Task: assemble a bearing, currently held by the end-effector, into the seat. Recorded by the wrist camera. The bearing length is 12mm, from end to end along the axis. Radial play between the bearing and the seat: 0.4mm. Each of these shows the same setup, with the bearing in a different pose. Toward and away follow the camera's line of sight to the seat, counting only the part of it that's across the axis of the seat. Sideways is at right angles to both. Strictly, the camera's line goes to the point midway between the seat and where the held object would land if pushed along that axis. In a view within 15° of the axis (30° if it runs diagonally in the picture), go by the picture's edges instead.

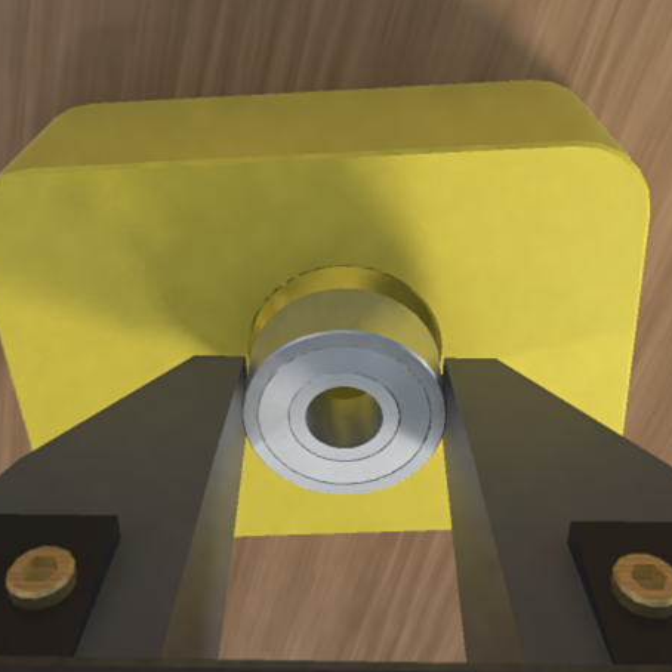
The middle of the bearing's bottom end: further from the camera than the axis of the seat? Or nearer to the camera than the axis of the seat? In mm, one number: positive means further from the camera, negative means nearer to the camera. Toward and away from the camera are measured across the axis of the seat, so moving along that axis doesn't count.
0
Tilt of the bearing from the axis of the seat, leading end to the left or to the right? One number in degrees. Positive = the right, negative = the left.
0
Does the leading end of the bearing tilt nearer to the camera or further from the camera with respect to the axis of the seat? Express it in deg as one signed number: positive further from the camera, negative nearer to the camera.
0
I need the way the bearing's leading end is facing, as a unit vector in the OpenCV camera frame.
[0.02, -0.46, 0.89]

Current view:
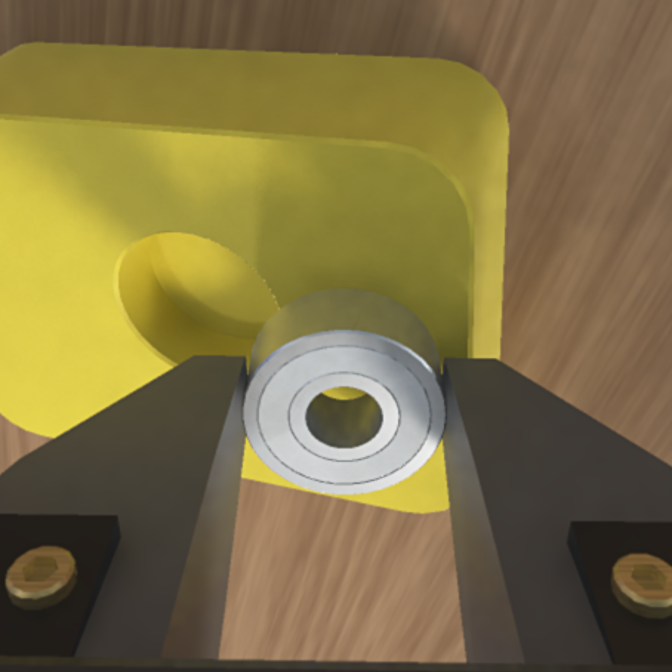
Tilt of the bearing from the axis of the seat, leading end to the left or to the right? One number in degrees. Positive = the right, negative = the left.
-12
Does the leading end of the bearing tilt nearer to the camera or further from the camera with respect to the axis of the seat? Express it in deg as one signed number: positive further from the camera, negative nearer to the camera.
+14
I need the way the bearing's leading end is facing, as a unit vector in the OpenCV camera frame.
[0.02, -0.46, 0.89]

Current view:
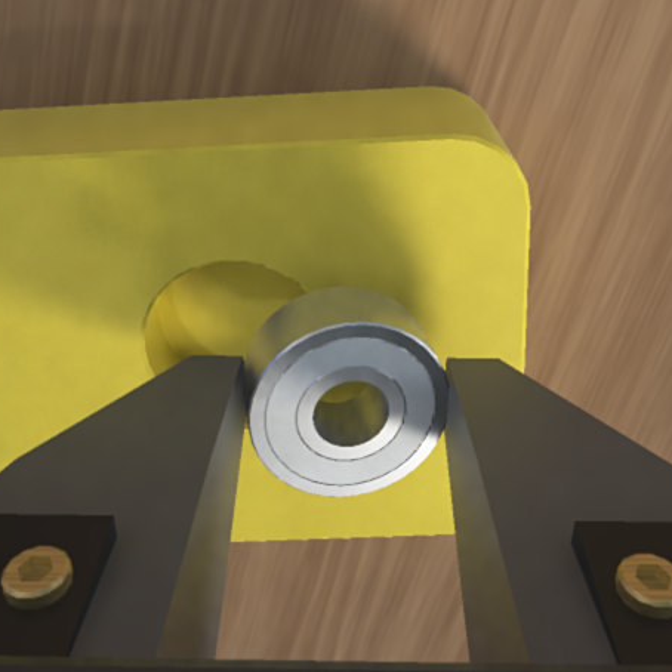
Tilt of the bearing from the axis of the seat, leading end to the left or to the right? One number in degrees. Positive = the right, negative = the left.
-10
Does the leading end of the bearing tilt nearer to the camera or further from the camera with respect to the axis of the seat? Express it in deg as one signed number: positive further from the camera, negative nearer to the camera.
+2
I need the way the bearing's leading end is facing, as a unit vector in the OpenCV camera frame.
[-0.16, -0.39, 0.91]

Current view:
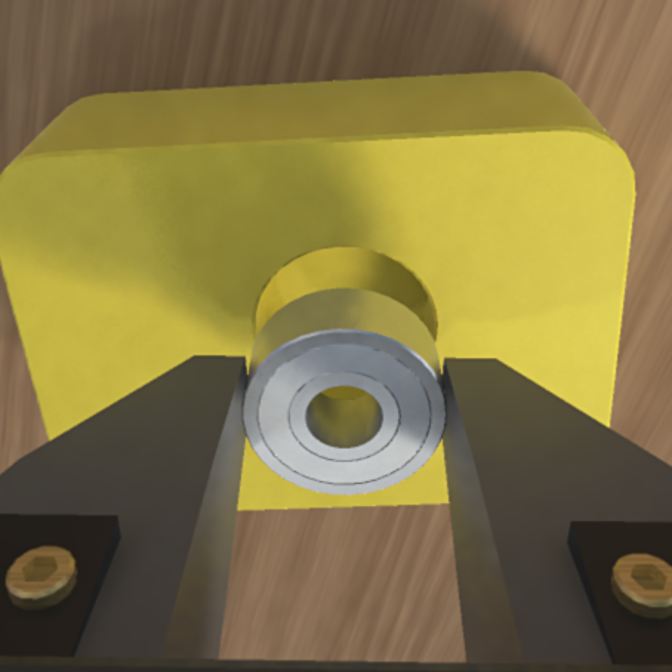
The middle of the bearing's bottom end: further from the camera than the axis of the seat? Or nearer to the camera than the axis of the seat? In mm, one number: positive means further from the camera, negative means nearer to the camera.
0
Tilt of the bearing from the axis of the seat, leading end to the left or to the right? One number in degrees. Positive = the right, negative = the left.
0
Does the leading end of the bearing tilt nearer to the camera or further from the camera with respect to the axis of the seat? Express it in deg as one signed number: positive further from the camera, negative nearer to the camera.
0
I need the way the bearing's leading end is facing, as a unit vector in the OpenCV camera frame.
[0.02, -0.45, 0.89]

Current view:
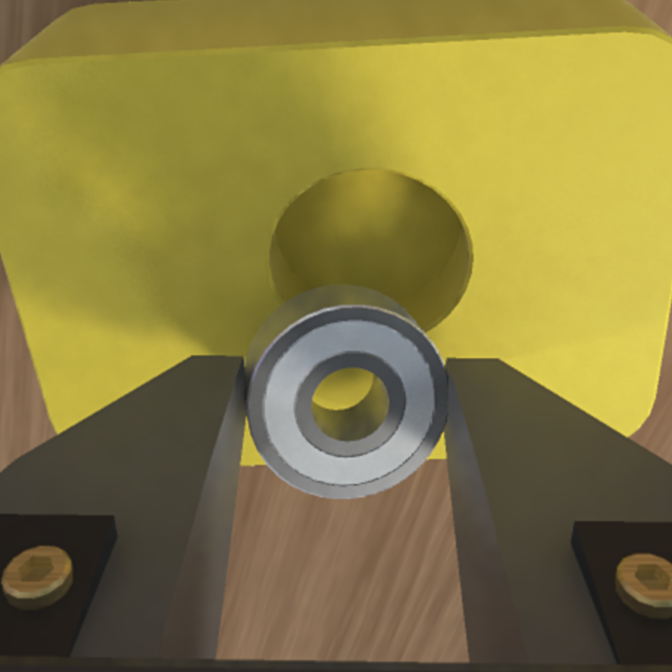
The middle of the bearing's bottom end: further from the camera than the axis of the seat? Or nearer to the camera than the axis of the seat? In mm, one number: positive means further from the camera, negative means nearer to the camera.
+17
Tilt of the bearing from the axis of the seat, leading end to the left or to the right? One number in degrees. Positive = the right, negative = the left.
-9
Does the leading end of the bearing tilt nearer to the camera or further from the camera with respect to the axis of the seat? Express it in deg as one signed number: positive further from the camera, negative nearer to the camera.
+17
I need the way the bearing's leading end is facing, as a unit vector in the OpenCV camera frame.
[-0.14, -0.21, 0.97]

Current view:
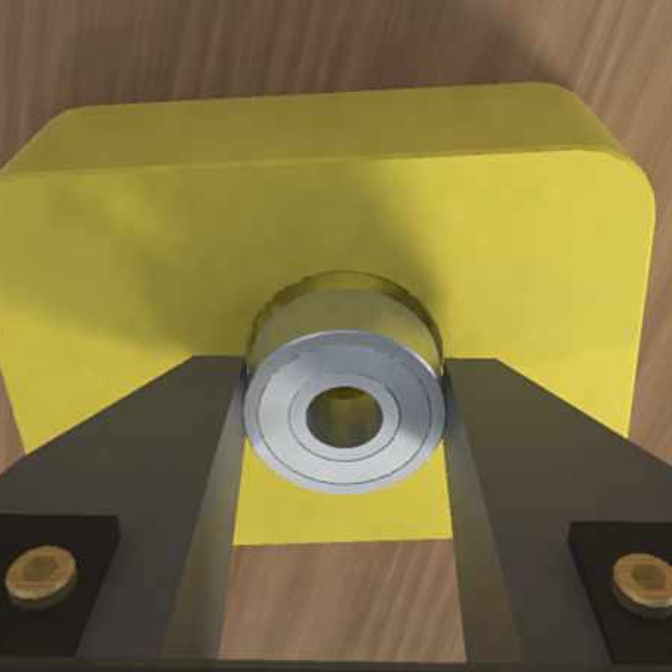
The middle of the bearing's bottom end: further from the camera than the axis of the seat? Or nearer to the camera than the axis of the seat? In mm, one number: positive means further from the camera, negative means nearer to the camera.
0
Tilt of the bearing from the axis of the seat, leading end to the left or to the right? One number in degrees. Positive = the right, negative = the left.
0
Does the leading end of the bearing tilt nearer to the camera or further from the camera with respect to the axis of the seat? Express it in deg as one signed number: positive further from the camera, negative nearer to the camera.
0
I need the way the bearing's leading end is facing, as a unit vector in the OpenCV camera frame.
[0.01, -0.46, 0.89]

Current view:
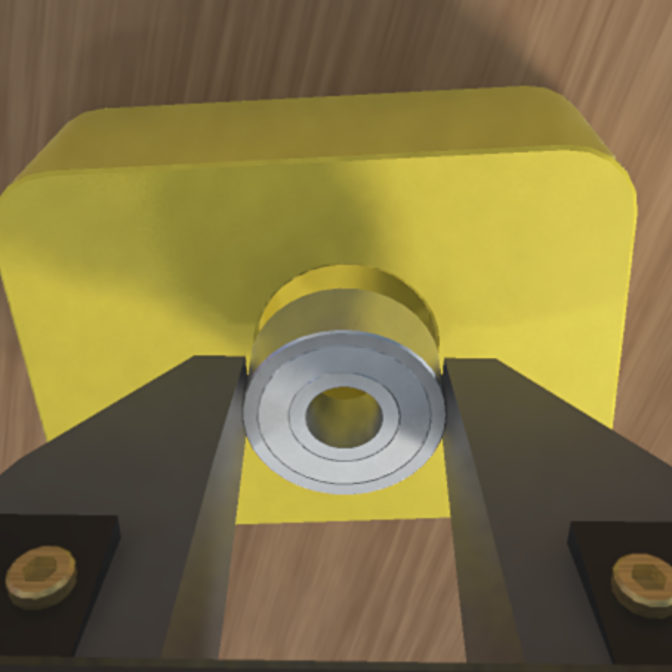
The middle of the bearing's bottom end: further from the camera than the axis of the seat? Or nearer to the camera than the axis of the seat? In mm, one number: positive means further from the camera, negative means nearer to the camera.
-3
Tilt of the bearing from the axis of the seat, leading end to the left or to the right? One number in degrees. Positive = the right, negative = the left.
0
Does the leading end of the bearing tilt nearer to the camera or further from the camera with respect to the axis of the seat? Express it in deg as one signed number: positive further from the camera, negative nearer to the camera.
0
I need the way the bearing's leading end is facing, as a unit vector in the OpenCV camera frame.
[0.02, -0.46, 0.89]

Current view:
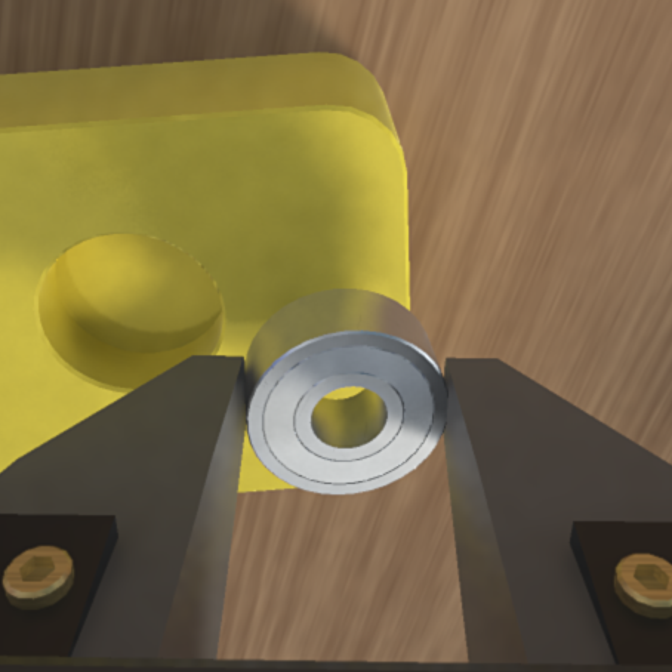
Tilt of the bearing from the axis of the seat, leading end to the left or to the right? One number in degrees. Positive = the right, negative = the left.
-4
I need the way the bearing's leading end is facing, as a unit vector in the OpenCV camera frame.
[-0.12, -0.46, 0.88]
